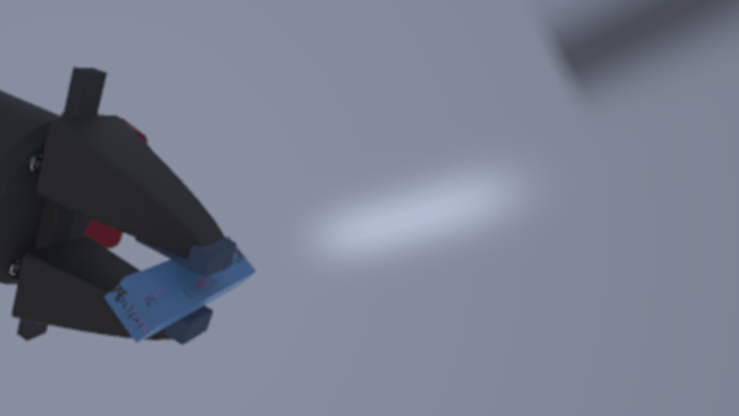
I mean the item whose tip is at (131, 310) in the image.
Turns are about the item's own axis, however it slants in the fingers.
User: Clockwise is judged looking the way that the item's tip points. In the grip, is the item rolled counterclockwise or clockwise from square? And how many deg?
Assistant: 28.5° counterclockwise
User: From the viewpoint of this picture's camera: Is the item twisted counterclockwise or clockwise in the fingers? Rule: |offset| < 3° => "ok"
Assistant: Clockwise
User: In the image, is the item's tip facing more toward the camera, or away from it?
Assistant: Toward
